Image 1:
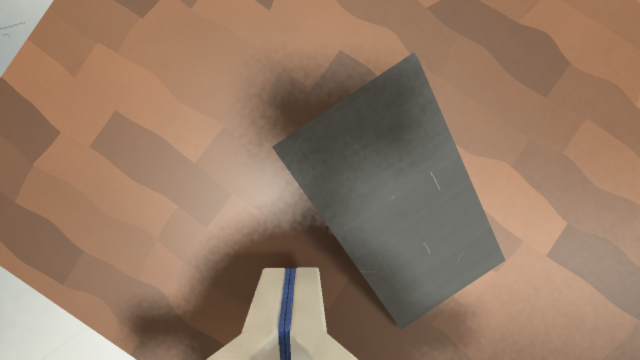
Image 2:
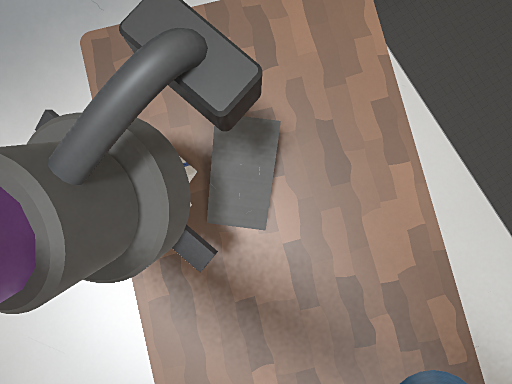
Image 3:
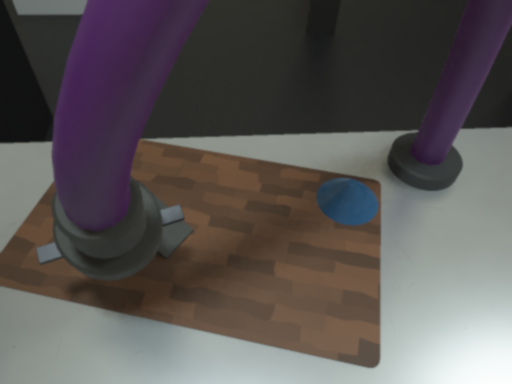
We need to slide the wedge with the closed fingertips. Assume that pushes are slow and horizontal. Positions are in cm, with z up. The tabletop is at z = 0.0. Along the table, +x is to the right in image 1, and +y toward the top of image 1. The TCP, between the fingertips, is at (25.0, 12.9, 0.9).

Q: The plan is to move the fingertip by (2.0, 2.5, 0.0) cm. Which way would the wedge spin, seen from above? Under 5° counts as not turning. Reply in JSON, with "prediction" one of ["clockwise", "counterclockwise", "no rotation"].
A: {"prediction": "no rotation"}
